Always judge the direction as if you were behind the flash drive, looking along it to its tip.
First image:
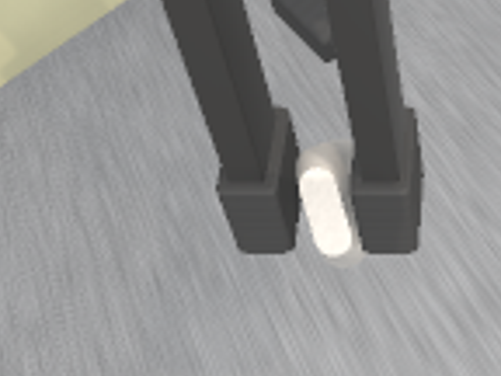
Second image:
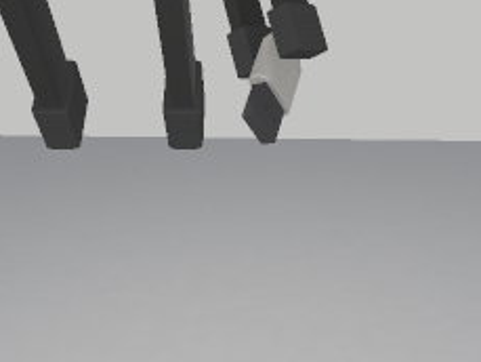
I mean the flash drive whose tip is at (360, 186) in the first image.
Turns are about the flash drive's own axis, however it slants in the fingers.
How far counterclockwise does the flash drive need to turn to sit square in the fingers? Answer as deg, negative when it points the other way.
-15.4
